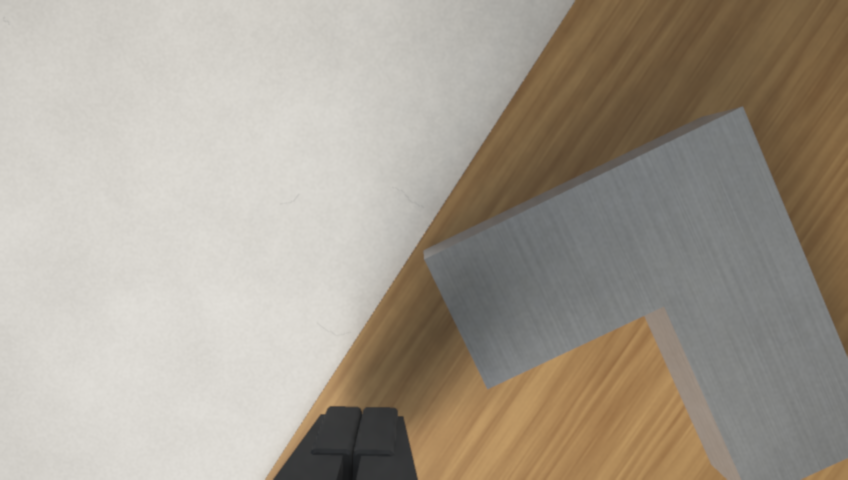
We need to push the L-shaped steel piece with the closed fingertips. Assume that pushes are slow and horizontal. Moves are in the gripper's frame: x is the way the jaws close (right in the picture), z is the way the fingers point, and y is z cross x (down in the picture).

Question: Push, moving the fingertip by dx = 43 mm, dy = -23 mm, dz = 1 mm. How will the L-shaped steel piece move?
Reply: It slides along with almost no turn.
